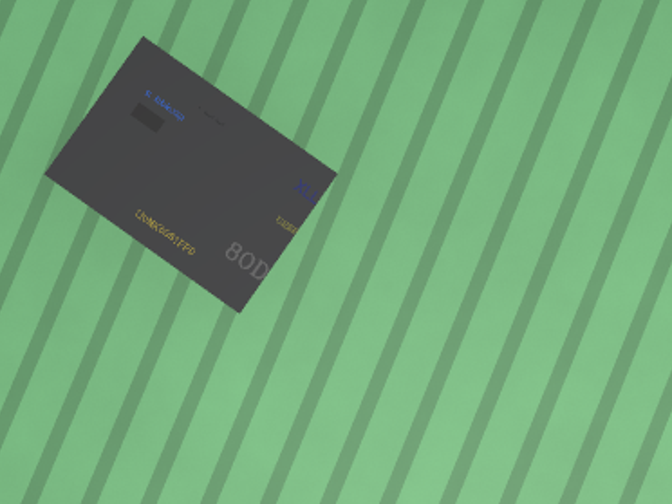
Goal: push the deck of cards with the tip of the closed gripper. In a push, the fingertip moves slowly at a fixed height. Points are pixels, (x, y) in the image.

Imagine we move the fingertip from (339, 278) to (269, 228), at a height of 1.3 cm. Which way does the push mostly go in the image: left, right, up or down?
left

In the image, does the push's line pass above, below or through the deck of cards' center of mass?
Through it

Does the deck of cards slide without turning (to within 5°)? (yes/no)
yes
